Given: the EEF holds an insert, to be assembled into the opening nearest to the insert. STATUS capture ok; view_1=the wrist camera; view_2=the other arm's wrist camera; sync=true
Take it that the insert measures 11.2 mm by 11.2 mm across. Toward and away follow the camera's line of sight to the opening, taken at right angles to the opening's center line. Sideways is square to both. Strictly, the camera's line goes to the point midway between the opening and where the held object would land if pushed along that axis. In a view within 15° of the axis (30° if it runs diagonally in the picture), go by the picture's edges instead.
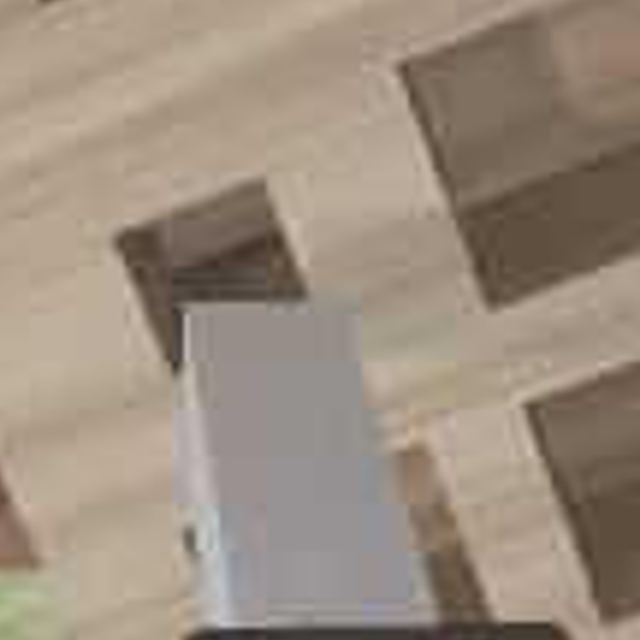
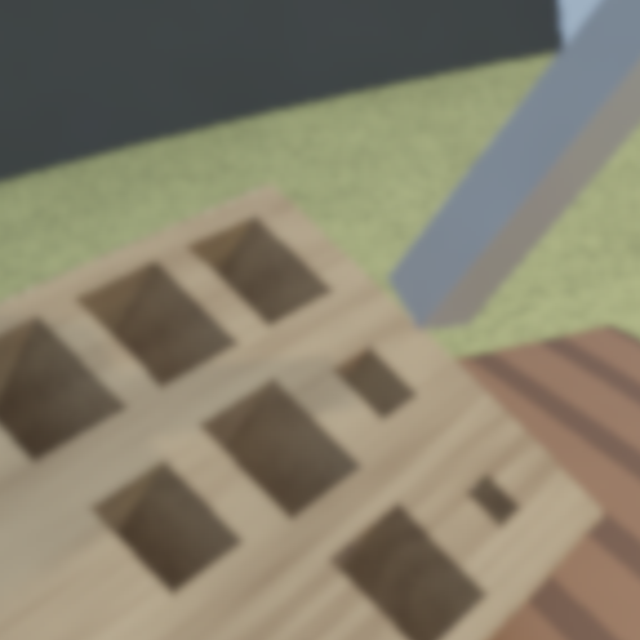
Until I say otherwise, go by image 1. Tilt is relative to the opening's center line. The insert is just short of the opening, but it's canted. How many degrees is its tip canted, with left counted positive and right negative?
+3°
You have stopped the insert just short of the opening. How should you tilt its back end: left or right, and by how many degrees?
Left, 3°
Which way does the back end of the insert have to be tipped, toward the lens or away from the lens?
Away from the lens
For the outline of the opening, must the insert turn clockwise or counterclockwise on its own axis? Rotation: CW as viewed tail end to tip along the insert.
counterclockwise
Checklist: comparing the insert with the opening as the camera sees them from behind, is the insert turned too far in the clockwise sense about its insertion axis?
Yes
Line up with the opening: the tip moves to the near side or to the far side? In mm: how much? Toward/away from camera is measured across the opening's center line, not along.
near side, 0.3 mm
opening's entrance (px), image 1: (216, 279)
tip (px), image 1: (260, 376)
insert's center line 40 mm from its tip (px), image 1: (307, 584)
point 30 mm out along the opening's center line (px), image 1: (222, 418)
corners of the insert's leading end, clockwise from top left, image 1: (183, 302), (340, 299), (336, 449), (183, 452)
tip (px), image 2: (427, 301)
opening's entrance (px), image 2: (376, 381)
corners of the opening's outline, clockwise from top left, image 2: (332, 369), (370, 345), (418, 394), (383, 419)
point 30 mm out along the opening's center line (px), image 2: (468, 267)
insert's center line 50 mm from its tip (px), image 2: (601, 87)
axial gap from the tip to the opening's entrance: 21.5 mm
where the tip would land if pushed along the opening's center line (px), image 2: (364, 382)
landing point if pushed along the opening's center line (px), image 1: (254, 280)
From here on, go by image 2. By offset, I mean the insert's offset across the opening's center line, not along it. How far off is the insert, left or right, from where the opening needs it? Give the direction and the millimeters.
1.7 mm left
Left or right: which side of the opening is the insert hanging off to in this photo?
left
